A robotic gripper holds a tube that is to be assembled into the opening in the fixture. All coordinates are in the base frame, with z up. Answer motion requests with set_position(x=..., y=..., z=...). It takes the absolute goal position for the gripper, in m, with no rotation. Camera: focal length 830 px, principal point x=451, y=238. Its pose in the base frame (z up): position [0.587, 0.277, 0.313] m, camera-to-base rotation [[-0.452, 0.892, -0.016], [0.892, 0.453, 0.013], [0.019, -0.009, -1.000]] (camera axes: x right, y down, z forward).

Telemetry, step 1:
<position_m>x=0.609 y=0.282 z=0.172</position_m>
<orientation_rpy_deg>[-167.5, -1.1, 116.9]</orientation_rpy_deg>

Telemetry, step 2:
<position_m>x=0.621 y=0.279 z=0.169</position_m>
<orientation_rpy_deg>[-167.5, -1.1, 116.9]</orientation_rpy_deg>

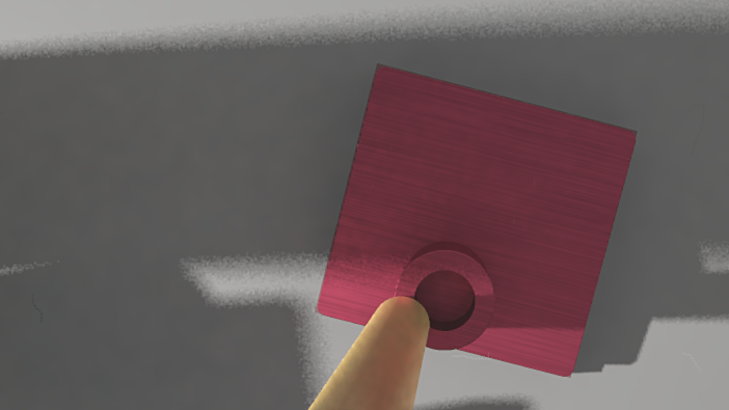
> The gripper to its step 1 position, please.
set_position(x=0.609, y=0.282, z=0.172)

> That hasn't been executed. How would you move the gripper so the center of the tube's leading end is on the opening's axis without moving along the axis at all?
set_position(x=0.609, y=0.287, z=0.170)

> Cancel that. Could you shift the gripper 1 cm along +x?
set_position(x=0.631, y=0.279, z=0.169)
